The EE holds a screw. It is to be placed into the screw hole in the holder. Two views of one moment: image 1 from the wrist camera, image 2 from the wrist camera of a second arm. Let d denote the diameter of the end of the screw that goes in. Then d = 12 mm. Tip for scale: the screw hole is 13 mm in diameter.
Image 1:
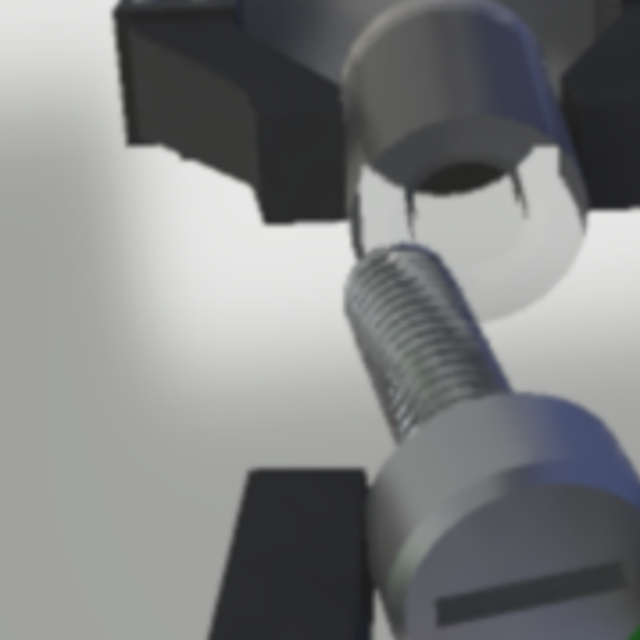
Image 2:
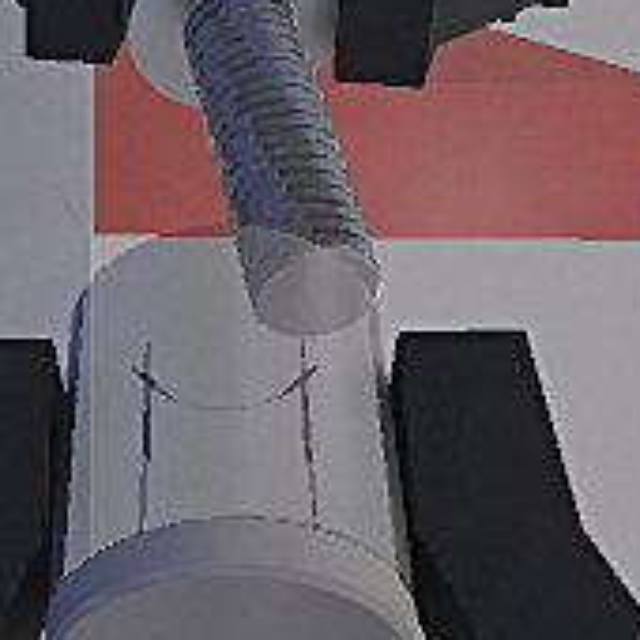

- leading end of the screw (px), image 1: [396, 291]
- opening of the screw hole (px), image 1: [469, 225]
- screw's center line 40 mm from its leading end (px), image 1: [504, 526]
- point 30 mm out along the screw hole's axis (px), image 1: [501, 399]
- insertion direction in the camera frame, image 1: [-0.06, -0.63, 0.77]
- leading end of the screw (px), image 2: [317, 296]
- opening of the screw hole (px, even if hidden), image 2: [224, 340]
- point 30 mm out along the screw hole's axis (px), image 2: [220, 116]
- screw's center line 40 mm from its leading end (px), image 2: [233, 12]
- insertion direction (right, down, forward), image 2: [-0.02, 0.70, -0.71]
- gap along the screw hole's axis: 8 mm
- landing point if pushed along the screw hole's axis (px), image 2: [323, 361]
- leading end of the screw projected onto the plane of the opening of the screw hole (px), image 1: [392, 250]
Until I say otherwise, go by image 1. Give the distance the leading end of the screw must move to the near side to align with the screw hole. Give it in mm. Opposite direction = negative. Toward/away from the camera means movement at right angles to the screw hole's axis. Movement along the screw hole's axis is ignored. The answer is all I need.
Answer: 2
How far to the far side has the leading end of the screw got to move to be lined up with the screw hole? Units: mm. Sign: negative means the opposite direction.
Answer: -2
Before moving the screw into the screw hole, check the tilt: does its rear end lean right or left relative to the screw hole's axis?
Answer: right
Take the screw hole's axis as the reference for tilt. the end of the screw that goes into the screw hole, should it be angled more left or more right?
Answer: right
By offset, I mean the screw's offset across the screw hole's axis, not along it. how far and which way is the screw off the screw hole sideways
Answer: 8 mm left
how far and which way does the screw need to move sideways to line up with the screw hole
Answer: 8 mm right
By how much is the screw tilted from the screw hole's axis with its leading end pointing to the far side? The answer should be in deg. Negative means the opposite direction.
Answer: 3.4
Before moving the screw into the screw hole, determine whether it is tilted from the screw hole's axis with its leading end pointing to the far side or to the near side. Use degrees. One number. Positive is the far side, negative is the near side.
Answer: 3.4
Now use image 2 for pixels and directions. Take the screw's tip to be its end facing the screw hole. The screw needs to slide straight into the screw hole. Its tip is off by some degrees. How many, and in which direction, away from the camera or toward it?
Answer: 5.0 degrees, away from the camera.
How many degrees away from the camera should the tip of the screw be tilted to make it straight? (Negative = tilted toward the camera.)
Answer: -5.0°
